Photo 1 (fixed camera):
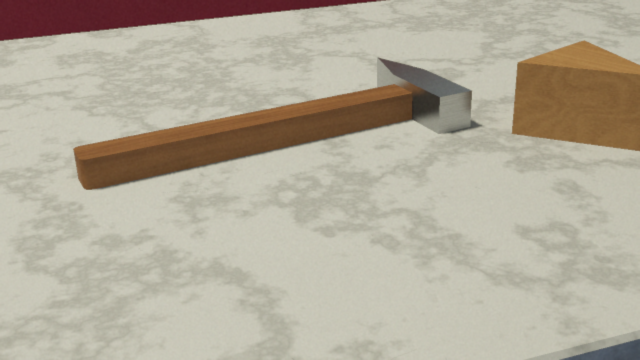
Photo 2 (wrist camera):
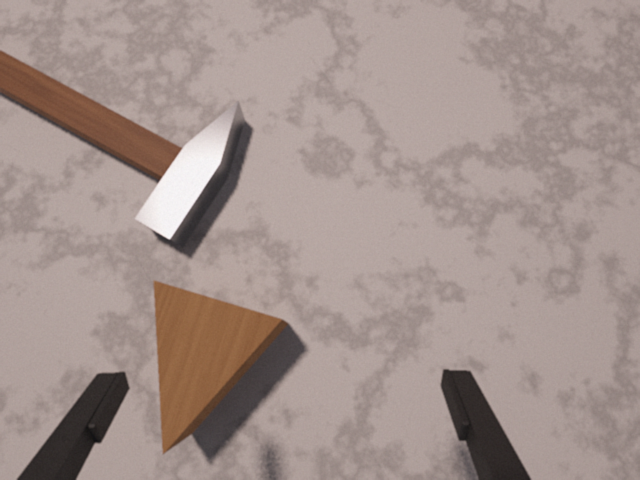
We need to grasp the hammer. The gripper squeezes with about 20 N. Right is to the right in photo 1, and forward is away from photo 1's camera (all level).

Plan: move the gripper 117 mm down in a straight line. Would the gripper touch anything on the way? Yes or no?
Yes
